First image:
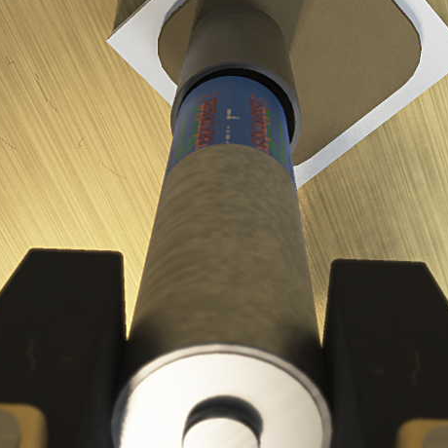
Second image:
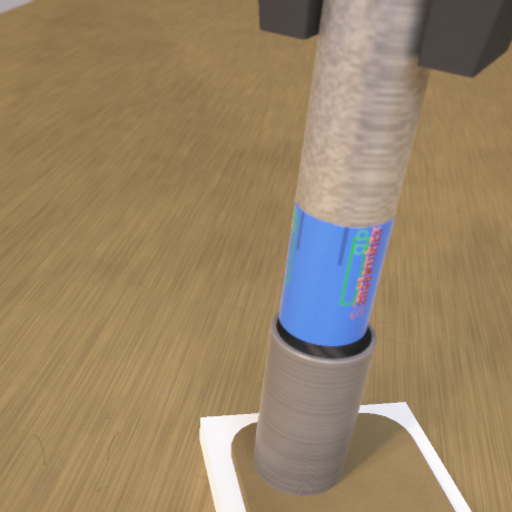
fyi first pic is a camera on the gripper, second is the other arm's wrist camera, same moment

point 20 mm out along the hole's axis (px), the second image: (339, 254)
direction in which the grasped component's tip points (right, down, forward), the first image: [0.01, -0.34, 0.94]
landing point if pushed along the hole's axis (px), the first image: (231, 122)
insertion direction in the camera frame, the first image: [0.01, -0.34, 0.94]
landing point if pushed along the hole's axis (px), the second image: (321, 328)
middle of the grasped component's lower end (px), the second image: (322, 321)
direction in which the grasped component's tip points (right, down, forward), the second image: [-0.09, 0.76, 0.65]
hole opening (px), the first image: (235, 124)
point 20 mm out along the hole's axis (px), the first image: (234, 172)
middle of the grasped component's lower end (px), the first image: (231, 126)
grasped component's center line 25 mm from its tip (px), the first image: (229, 192)
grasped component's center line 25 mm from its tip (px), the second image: (341, 223)
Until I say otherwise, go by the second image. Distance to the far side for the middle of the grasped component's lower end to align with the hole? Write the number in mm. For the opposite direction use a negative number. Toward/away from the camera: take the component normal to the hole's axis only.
-0.5
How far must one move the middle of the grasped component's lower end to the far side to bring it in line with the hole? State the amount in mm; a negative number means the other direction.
-0.5
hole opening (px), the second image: (324, 329)
